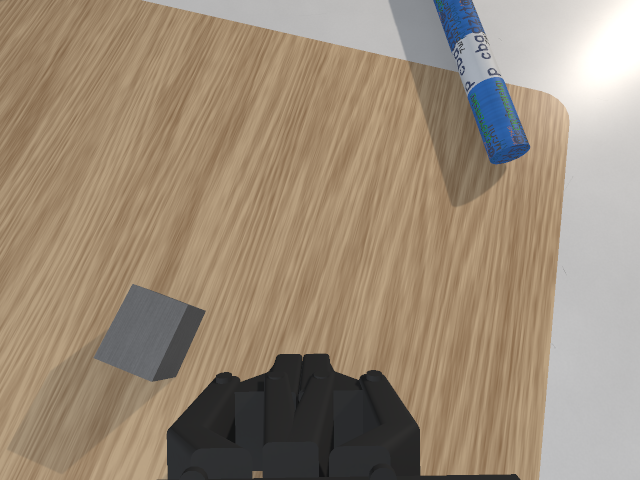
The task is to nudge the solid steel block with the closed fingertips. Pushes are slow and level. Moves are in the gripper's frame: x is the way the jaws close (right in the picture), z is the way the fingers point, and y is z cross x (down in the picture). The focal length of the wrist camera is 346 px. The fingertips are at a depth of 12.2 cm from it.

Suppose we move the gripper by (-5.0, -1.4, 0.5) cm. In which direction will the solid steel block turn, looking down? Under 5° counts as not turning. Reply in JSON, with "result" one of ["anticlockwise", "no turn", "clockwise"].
{"result": "clockwise"}

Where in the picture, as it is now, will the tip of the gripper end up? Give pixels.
(165, 347)

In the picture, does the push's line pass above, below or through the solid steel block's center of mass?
Below it

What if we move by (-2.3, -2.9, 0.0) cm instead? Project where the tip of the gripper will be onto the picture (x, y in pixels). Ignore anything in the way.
(236, 306)

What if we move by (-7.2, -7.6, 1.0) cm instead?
(111, 180)
